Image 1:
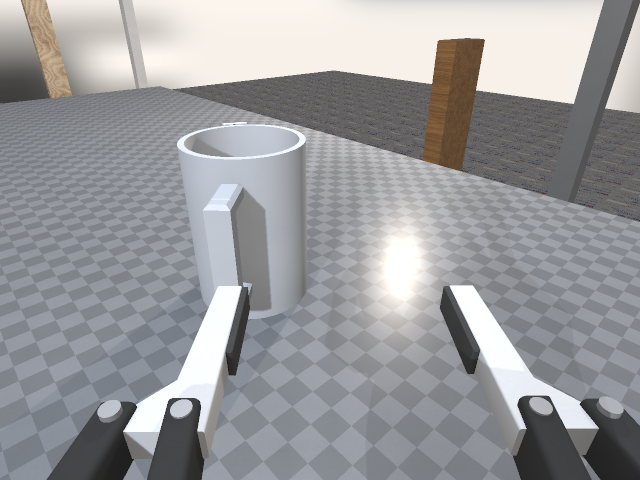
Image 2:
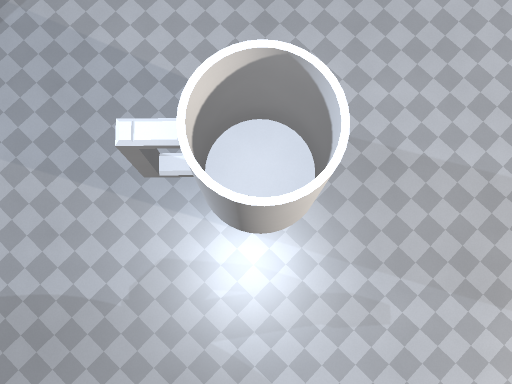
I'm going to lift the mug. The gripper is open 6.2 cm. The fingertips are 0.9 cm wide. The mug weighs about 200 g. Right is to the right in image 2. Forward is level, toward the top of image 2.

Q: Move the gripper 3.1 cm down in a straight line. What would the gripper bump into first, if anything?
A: Nothing
